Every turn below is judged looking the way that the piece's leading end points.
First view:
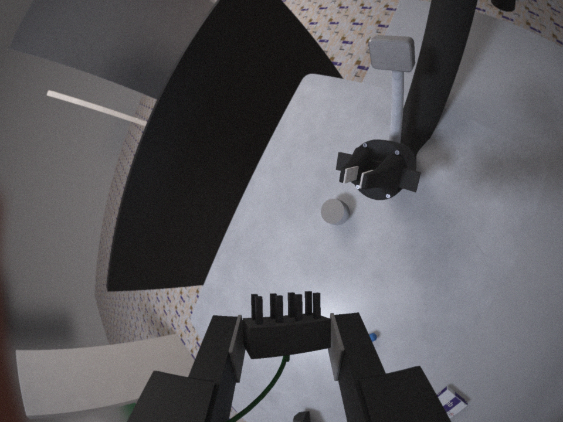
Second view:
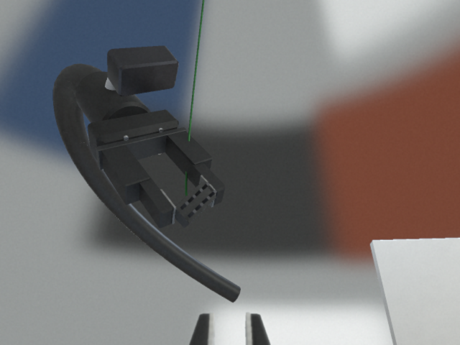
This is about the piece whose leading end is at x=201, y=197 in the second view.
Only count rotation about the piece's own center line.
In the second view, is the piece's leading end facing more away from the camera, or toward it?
toward
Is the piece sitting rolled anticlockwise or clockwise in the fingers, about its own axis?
clockwise
